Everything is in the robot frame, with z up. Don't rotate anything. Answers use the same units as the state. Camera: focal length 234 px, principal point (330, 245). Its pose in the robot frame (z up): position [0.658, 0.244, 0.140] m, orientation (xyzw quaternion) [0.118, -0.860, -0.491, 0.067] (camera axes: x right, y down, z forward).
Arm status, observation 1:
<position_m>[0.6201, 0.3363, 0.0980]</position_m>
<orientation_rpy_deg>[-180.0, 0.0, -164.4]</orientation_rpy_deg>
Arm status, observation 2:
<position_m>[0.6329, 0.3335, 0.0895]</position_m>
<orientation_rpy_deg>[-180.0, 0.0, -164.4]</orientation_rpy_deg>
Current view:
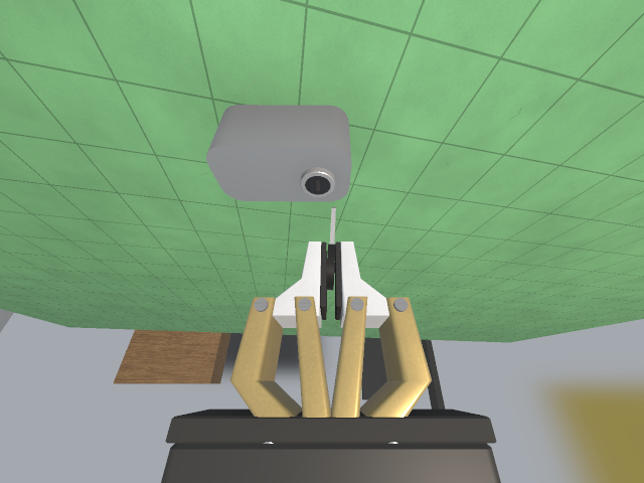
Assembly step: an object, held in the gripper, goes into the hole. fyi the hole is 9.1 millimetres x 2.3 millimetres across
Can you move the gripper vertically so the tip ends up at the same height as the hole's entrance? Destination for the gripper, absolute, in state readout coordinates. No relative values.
[0.6329, 0.3335, 0.0669]
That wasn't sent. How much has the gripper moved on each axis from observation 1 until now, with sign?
[0.0128, -0.0028, -0.0085]
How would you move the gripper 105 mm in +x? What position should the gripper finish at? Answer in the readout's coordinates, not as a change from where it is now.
[0.7379, 0.3335, 0.0895]
